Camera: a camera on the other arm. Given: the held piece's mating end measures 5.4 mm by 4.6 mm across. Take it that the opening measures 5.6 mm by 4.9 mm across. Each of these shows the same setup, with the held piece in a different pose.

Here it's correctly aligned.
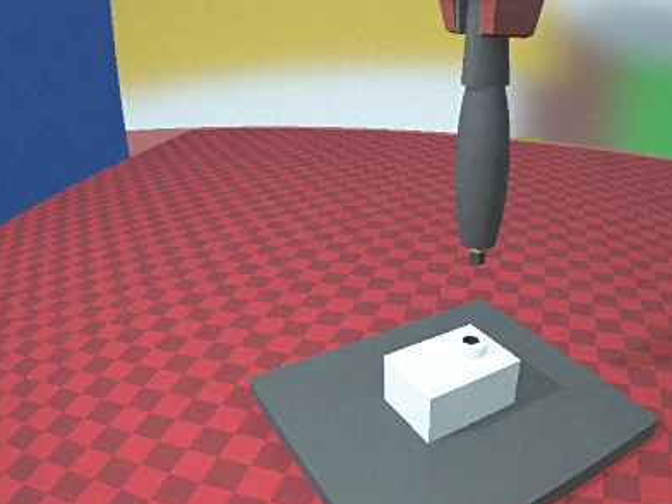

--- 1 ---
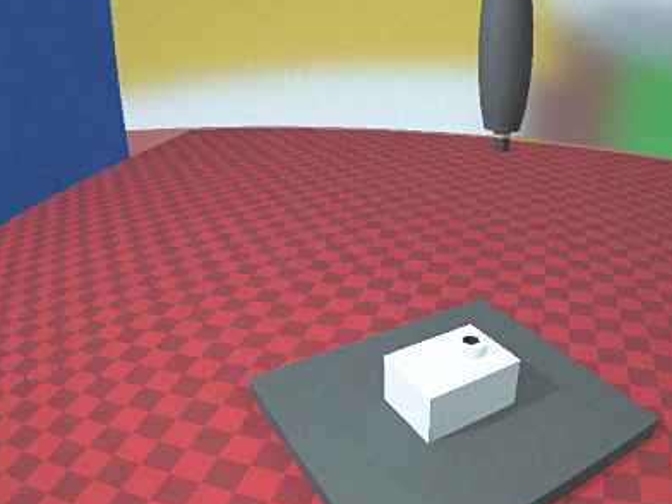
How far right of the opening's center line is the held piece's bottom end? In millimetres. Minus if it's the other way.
4.9

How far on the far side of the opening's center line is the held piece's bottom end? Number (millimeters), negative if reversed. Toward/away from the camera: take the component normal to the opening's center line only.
8.3
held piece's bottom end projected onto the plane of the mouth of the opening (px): [487, 327]

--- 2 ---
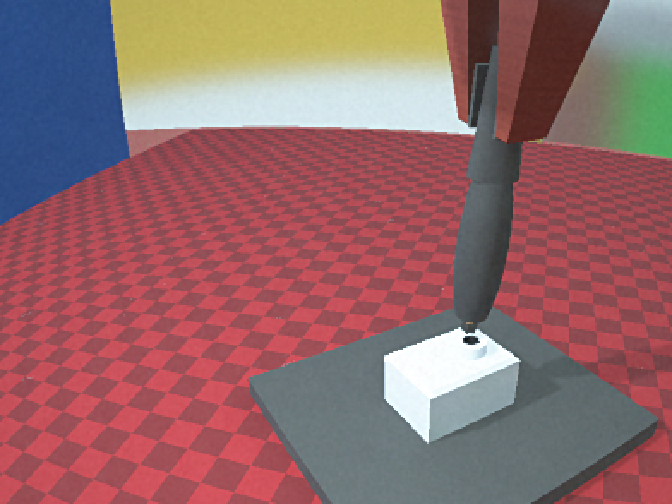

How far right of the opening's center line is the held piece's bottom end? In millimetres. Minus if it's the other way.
-1.0

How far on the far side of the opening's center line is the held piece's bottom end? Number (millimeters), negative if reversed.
1.1
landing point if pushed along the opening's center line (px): [468, 337]

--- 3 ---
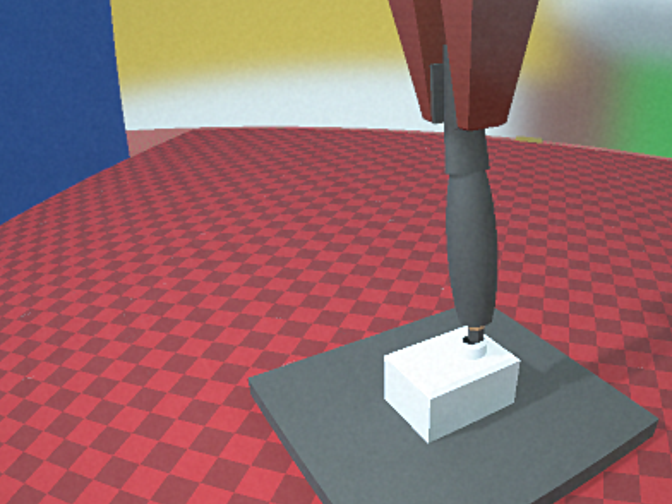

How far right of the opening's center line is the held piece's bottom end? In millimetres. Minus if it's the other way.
1.8

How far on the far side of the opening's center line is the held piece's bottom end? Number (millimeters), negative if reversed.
-3.9
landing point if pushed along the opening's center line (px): [475, 347]

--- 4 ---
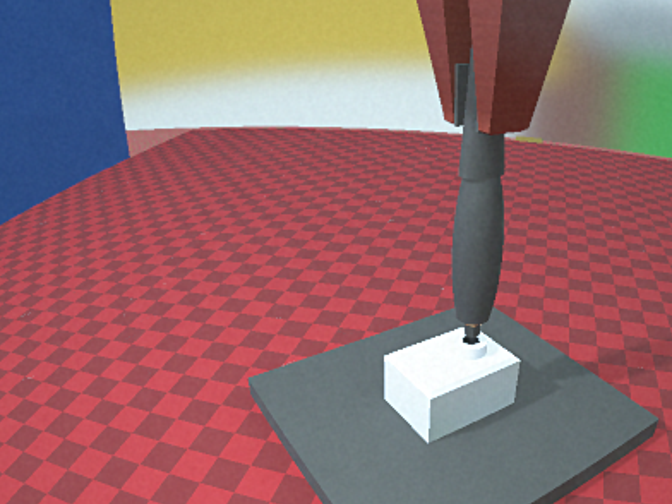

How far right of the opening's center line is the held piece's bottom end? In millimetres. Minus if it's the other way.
0.1

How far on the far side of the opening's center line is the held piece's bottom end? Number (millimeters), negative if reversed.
0.0
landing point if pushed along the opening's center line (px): [471, 339]

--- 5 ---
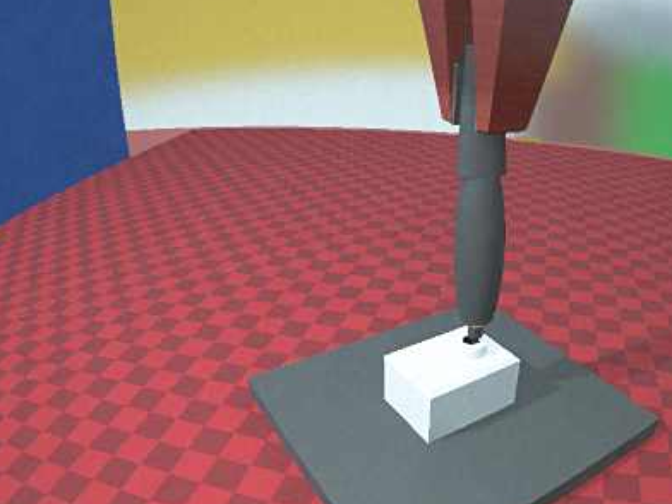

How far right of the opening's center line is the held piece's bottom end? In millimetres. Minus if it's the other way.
1.3

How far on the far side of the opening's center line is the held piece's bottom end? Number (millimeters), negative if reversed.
-0.5
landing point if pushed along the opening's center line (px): [474, 341]

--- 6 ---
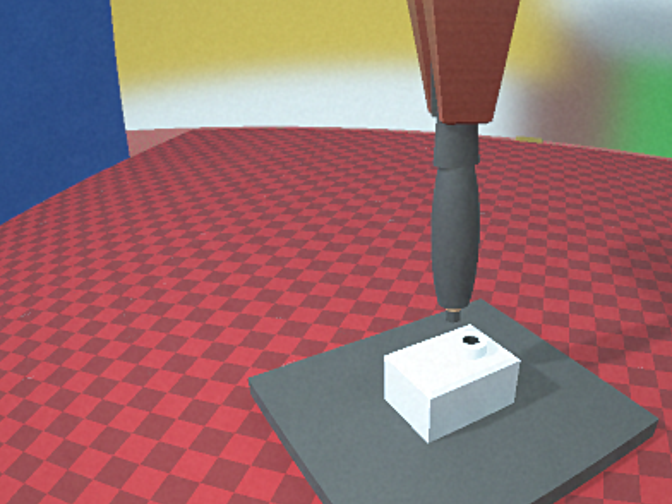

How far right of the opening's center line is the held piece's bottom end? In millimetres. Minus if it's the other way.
-6.2

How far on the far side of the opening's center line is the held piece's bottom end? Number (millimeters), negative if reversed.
8.0
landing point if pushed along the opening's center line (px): [452, 325]

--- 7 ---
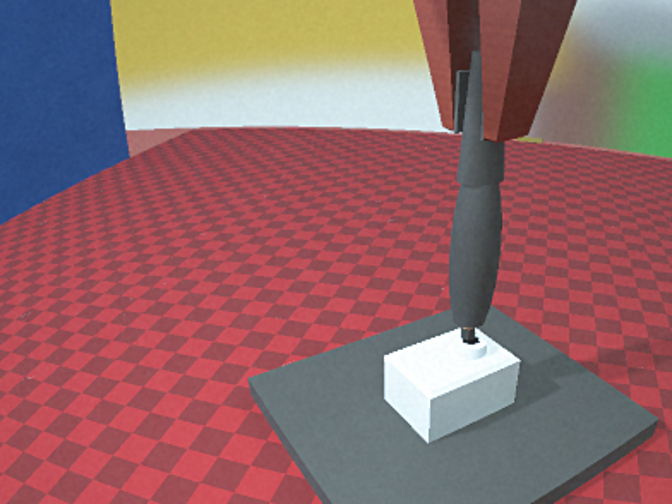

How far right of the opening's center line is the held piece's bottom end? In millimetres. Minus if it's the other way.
-1.2

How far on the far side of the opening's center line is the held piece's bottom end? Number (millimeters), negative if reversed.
1.2
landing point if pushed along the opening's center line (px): [467, 337]
